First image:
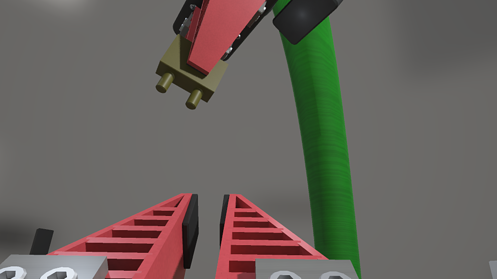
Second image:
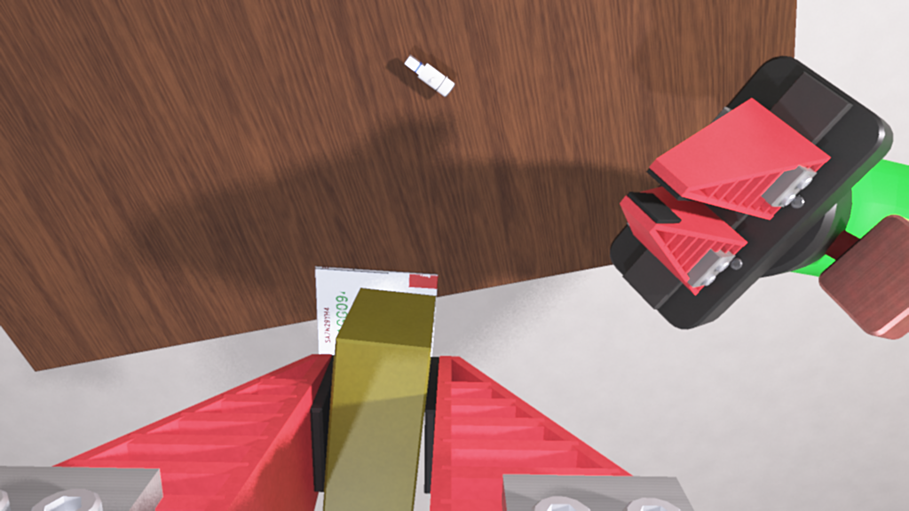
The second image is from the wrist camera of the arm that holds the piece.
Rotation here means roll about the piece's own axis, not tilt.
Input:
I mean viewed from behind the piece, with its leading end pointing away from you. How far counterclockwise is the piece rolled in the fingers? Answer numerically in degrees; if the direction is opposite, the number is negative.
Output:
-5.3

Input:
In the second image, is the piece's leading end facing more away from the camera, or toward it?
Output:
away

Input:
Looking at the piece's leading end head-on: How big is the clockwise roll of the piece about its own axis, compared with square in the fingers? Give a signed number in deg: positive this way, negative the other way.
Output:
-5.3

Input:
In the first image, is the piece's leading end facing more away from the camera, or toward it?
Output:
toward

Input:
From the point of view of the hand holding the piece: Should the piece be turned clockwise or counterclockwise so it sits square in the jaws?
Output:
counterclockwise
